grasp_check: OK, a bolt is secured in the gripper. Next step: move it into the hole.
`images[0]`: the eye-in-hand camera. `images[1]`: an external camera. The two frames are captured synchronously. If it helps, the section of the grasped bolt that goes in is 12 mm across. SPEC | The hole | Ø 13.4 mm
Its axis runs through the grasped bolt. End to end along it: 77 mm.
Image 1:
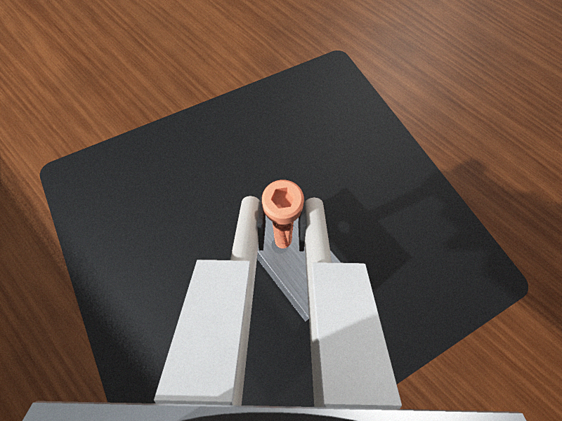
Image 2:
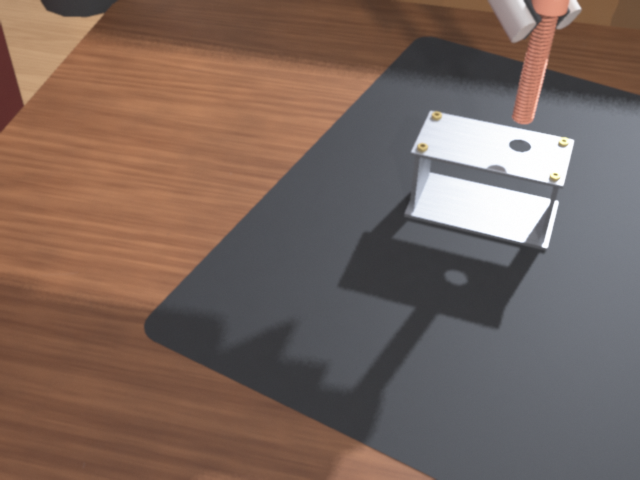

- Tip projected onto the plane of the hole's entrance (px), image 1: [282, 246]
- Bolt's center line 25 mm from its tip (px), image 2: [531, 79]
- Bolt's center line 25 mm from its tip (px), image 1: [283, 230]
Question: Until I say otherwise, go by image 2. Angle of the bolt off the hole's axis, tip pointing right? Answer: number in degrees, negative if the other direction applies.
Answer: -1
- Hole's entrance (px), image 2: [520, 145]
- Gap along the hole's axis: 18.8 mm
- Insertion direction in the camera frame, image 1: [-0.04, 0.34, 0.94]
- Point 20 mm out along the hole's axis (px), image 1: [281, 238]
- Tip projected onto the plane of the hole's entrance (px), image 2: [516, 145]
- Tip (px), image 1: [283, 240]
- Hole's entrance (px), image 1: [280, 244]
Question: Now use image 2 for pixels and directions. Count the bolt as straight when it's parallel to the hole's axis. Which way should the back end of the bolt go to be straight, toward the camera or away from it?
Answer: Toward the camera, by 2°.
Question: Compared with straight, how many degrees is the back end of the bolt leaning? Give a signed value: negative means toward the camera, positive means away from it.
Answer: +2°
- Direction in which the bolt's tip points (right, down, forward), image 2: [-0.04, 0.74, 0.67]
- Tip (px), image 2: [522, 118]
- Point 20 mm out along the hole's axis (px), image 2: [526, 117]
